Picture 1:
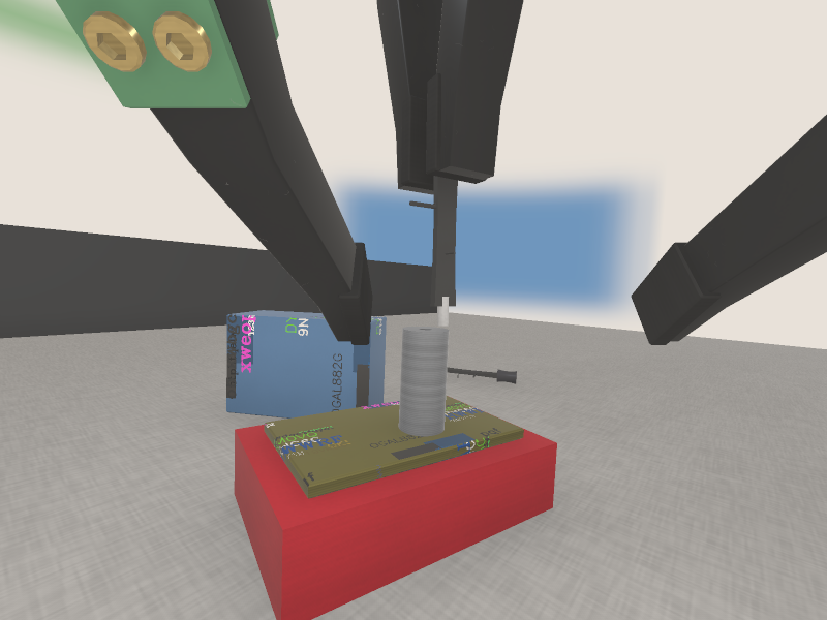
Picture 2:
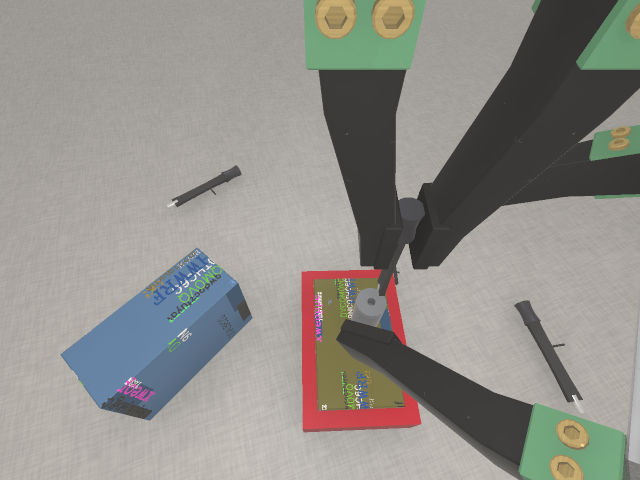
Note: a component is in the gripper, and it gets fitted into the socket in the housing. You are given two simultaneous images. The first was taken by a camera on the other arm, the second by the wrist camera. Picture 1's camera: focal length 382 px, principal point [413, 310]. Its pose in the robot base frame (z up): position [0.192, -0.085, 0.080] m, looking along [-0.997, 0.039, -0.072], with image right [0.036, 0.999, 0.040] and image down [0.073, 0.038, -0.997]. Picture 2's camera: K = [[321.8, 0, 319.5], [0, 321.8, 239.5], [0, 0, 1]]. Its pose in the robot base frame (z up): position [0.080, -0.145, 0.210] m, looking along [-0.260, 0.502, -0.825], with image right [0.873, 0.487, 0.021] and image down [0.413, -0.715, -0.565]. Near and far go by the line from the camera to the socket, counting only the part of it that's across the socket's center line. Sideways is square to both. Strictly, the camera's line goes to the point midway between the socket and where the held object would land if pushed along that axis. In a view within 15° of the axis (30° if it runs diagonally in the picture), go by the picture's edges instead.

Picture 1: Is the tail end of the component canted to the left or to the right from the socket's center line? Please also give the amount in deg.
1° left
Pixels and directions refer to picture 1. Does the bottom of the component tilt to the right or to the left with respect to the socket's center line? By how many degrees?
1° right
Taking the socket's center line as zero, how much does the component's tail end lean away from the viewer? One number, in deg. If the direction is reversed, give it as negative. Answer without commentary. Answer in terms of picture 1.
1
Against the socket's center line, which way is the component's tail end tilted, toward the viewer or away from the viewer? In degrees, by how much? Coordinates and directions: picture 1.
1° away
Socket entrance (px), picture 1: [425, 329]
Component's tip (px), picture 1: [442, 325]
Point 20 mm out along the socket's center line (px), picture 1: [428, 264]
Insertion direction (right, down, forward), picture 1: [-0.04, 1.00, 0.07]
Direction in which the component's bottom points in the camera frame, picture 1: [-0.02, 1.00, 0.06]
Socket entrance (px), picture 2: [371, 301]
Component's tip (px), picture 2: [379, 293]
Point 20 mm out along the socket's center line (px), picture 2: [378, 282]
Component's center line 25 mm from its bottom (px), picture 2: [388, 268]
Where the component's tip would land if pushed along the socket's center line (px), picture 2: [378, 294]
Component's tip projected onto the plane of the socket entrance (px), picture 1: [442, 330]
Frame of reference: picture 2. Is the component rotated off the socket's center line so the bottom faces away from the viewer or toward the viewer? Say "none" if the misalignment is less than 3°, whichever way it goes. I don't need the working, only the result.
none
